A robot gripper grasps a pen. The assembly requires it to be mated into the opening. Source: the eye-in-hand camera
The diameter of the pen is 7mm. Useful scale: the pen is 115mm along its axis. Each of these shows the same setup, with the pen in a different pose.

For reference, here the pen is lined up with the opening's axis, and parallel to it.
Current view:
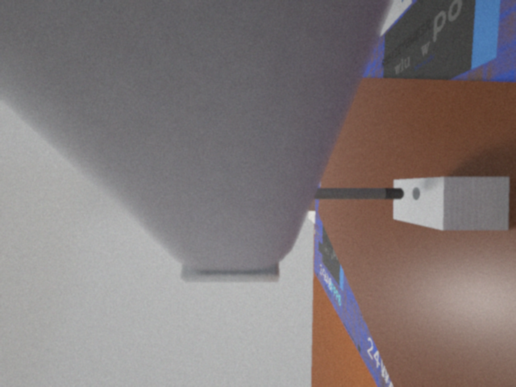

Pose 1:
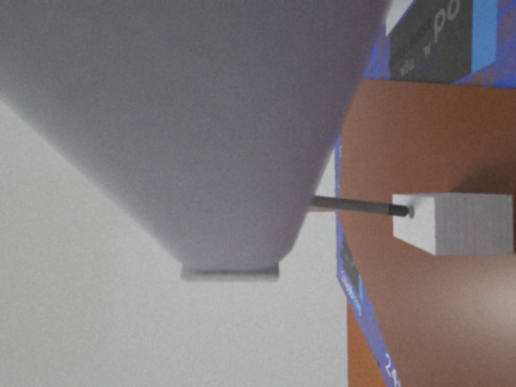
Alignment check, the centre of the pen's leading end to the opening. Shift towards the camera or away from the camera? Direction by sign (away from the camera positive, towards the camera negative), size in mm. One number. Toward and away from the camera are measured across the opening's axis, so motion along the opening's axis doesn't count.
-5
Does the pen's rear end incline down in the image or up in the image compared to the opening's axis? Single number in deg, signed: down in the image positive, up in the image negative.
-8
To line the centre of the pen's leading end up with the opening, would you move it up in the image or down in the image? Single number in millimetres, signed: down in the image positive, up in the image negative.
0
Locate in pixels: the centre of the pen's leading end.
(406, 211)

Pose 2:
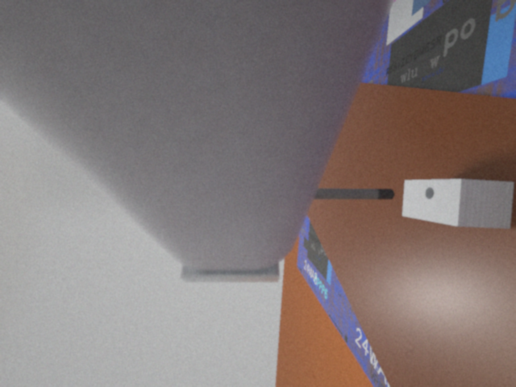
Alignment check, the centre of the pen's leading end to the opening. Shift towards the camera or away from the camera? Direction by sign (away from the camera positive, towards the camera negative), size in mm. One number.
+2
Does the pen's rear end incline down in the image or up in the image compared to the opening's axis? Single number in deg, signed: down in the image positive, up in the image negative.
+3
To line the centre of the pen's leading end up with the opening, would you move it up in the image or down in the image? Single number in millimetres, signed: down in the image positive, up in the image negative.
-2
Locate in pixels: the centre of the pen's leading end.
(392, 194)

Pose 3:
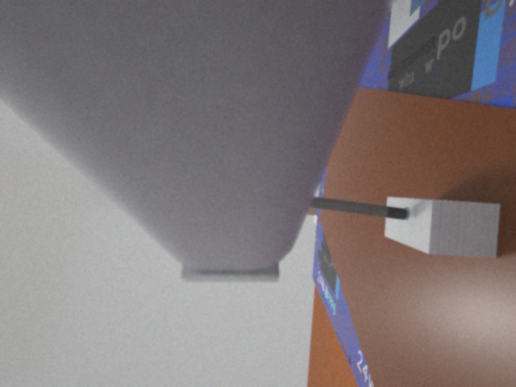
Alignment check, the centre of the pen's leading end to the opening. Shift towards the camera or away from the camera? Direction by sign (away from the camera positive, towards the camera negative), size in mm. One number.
+4
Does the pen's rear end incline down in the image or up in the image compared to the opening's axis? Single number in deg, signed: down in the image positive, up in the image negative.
-4
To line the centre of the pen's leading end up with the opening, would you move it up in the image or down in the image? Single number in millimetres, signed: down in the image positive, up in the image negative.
-1
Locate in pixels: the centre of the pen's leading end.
(405, 214)

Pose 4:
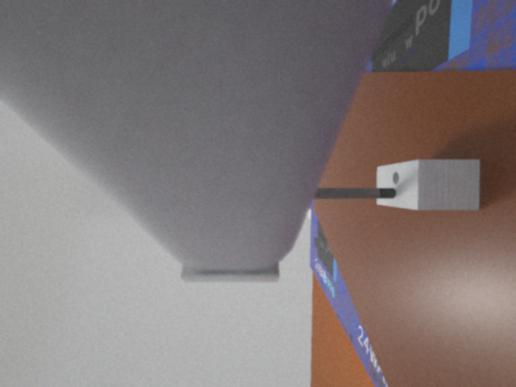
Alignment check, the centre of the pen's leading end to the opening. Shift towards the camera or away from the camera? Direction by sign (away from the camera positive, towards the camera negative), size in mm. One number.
0
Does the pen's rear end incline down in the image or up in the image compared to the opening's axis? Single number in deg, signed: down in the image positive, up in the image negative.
0
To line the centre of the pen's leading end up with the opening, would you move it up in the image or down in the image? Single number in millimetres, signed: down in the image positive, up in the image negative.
-10
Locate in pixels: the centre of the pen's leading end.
(394, 193)

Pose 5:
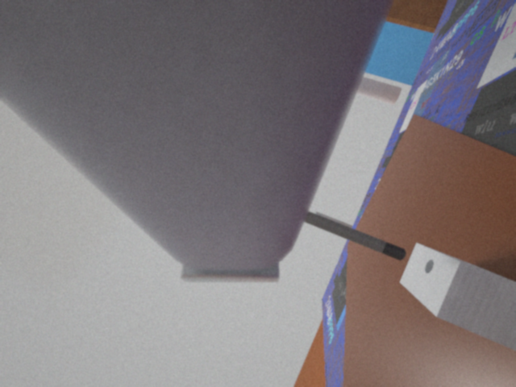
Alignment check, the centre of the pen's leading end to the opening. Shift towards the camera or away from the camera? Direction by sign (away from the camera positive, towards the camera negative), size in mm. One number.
+2
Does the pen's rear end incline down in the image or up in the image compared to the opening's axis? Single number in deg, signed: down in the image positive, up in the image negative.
0
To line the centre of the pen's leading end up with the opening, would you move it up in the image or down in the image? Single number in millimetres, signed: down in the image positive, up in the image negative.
0
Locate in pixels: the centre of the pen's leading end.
(403, 255)

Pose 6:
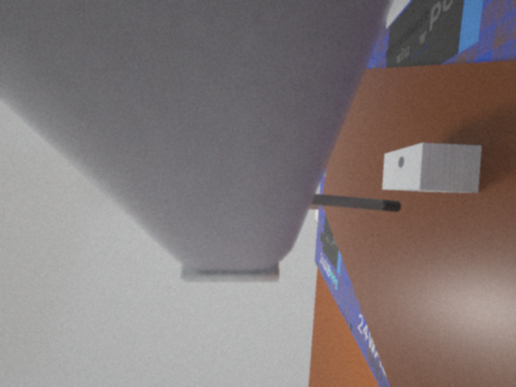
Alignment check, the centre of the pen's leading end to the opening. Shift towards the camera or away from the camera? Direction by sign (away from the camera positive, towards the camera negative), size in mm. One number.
+18
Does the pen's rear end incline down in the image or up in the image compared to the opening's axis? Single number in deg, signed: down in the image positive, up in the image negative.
-2
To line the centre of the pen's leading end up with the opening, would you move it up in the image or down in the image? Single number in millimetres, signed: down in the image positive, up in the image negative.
-29
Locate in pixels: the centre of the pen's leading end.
(398, 206)

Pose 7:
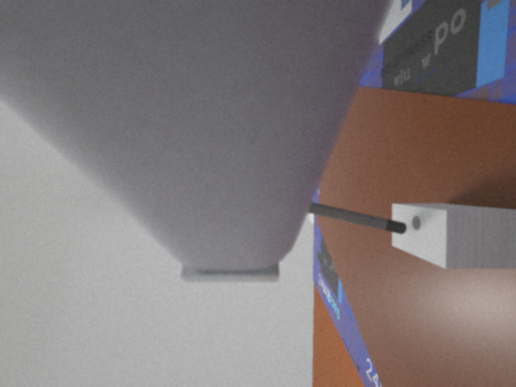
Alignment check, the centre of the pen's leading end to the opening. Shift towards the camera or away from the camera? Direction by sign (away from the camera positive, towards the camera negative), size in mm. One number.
-6
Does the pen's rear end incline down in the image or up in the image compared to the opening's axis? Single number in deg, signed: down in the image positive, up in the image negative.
-13
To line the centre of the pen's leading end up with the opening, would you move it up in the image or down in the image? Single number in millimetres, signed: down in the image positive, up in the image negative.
-3
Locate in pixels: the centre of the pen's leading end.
(404, 228)
